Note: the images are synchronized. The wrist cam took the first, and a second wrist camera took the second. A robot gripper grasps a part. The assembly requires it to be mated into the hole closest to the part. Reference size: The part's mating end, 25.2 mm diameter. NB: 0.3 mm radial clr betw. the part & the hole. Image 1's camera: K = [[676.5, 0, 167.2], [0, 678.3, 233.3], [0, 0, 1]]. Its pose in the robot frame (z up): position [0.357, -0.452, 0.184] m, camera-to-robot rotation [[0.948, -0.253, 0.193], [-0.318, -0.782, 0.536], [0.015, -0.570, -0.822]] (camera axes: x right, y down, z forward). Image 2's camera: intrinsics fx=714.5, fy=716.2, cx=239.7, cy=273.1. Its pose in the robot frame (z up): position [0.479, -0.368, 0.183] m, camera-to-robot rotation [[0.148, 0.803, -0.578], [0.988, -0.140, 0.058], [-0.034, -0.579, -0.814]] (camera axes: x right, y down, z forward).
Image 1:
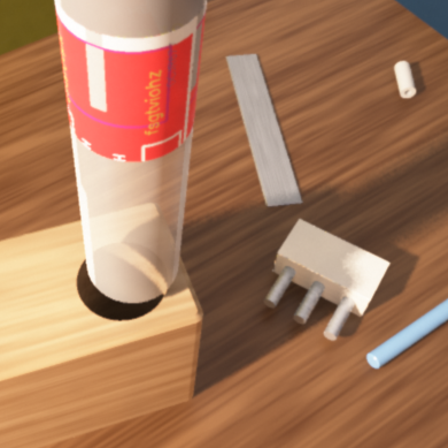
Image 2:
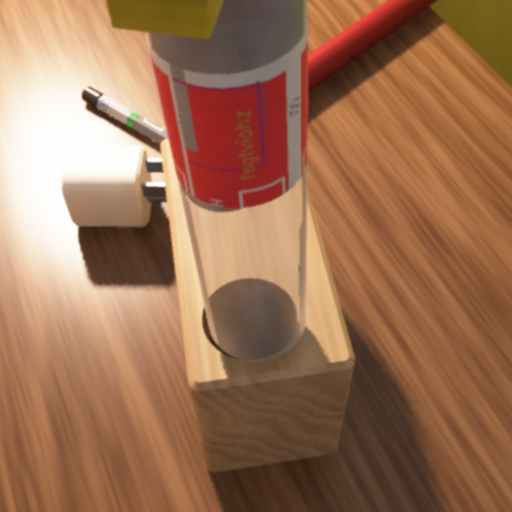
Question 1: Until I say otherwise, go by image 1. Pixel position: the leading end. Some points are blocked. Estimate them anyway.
(133, 263)
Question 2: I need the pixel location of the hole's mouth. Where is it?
(122, 280)
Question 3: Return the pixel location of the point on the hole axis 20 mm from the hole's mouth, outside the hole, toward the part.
(119, 239)
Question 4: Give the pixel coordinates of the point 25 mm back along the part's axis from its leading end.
(132, 212)
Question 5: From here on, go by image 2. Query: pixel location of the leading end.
(257, 319)
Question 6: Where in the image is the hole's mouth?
(249, 317)
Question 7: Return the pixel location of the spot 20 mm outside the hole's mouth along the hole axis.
(247, 274)
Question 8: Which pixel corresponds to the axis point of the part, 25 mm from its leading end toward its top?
(251, 264)
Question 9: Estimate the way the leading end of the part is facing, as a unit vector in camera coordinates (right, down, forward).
[0.07, 0.56, 0.82]
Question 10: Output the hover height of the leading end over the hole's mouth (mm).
4.4 mm
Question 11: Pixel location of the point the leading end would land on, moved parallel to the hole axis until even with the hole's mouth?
(257, 328)
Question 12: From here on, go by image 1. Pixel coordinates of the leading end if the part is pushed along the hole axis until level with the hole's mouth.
(133, 272)
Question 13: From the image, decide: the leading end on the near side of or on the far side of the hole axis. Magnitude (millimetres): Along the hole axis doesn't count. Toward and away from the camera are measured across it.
far side, 2.3 mm
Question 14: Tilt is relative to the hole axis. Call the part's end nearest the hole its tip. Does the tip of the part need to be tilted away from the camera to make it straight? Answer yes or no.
no
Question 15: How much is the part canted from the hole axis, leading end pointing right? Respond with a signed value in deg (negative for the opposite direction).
-1
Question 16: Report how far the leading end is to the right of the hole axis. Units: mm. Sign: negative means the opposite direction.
3.3
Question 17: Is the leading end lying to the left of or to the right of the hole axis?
right
